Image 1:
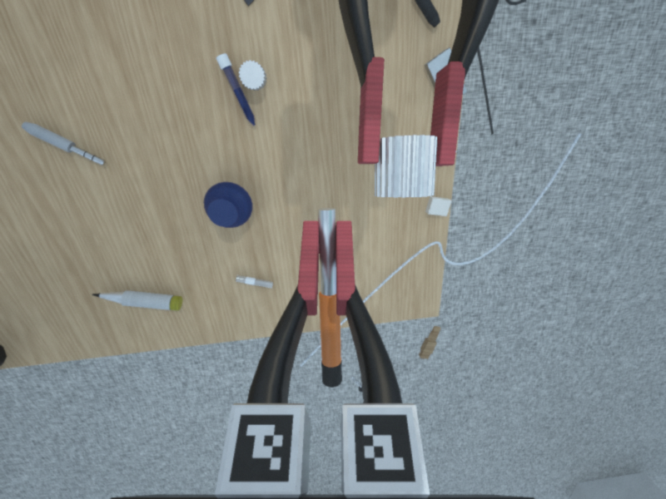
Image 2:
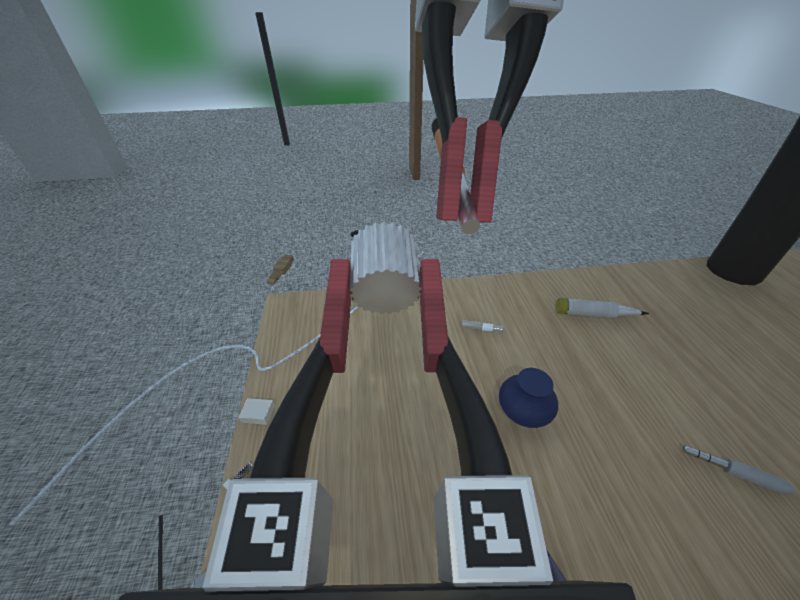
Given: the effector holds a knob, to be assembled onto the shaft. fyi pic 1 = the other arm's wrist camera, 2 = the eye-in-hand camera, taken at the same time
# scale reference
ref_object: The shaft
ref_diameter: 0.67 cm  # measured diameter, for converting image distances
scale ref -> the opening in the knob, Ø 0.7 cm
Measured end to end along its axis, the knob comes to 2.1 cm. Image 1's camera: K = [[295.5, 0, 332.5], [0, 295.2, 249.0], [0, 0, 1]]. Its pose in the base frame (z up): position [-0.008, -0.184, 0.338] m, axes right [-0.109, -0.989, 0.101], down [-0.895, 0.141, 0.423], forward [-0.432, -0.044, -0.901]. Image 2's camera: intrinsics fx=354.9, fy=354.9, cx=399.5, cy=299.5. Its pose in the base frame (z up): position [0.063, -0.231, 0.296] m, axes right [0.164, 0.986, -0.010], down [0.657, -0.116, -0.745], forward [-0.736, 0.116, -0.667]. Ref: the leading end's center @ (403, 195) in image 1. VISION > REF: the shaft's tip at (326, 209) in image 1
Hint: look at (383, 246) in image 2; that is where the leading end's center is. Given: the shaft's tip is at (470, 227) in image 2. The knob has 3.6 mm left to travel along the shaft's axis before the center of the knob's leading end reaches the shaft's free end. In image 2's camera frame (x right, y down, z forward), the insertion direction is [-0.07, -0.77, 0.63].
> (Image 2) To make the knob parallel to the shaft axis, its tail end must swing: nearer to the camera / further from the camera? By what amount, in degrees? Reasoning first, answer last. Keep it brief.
If it were straight, the knob would be seen about 42° from end-on
It's seen about 45° from end-on
Its tail end leans 45 - 42 = 3° further from the camera, so its leading end points nearer to the camera
=> nearer, 3°
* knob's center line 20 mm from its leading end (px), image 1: (405, 141)
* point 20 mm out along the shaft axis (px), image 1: (324, 153)
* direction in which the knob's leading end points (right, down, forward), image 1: [0.03, 0.97, 0.24]
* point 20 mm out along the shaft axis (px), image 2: (482, 267)
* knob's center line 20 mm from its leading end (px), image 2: (385, 291)
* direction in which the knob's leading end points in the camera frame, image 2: [-0.06, -0.80, 0.60]
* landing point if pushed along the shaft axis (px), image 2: (383, 240)
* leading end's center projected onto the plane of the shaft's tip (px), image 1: (403, 204)
